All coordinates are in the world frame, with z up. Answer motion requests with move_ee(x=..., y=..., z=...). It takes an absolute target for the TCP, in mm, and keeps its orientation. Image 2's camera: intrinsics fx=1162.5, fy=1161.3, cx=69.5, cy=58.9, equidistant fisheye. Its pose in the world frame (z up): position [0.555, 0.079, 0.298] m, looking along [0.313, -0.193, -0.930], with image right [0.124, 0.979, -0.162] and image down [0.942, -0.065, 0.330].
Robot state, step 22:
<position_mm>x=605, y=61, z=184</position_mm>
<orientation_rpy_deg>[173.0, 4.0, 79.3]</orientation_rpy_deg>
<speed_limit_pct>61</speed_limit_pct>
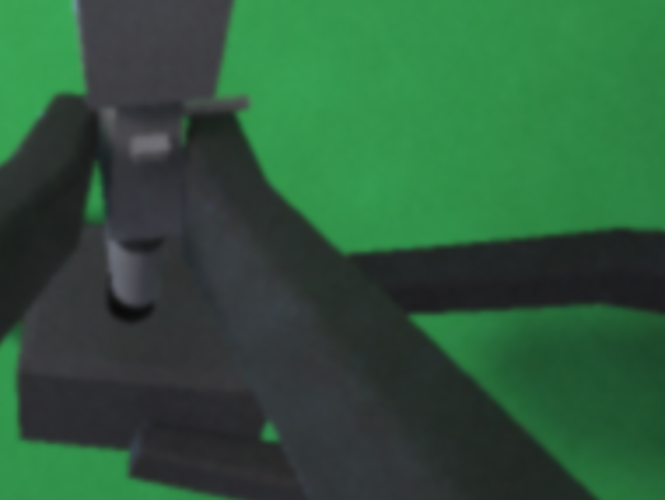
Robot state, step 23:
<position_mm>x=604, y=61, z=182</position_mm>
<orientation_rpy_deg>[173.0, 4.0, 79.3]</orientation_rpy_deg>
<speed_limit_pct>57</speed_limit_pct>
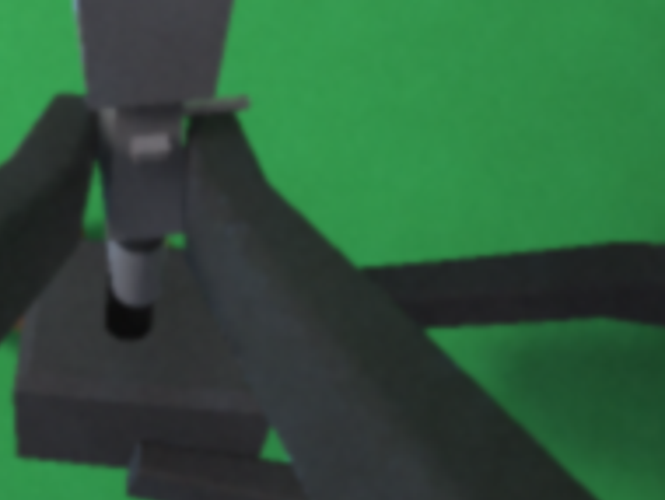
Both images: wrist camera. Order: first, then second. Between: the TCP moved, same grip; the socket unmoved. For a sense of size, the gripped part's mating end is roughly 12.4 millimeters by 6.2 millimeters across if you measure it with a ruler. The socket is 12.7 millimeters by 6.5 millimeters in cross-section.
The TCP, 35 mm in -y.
move_ee(x=604, y=26, z=182)

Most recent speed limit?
57%

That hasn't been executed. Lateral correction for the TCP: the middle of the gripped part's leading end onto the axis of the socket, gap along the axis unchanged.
move_ee(x=603, y=61, z=180)
